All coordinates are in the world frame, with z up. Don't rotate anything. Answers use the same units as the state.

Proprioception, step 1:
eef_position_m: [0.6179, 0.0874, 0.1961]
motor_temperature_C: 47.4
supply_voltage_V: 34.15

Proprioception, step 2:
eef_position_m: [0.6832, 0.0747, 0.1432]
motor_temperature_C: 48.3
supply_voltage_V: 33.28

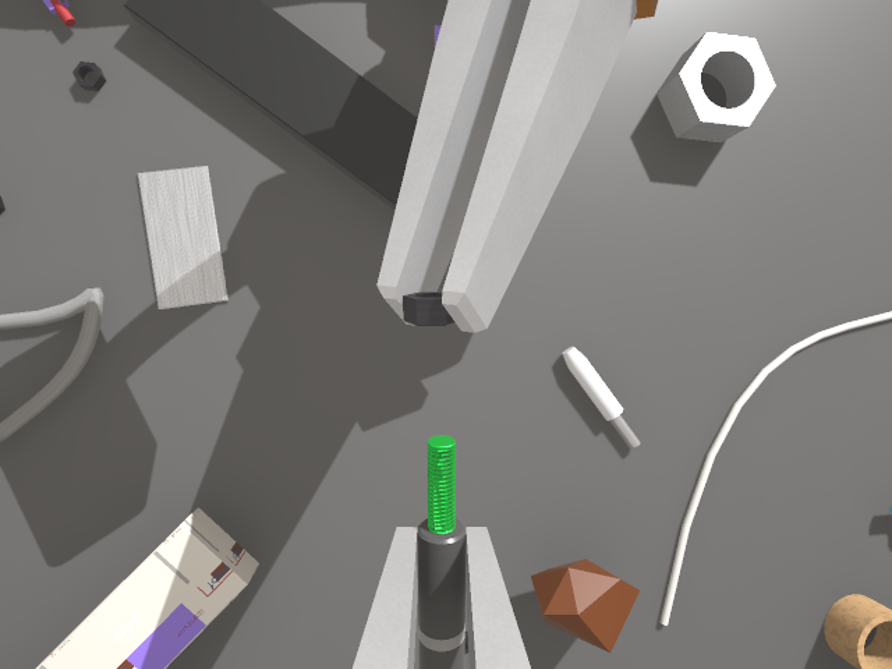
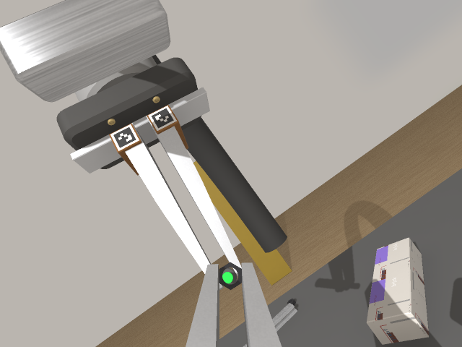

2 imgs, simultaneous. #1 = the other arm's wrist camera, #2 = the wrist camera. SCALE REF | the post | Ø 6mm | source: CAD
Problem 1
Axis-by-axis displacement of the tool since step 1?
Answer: [0.0653, -0.0127, -0.0529]

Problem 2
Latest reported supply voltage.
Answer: 33.28 V

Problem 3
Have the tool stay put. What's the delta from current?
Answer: [0.0000, 0.0000, 0.0000]
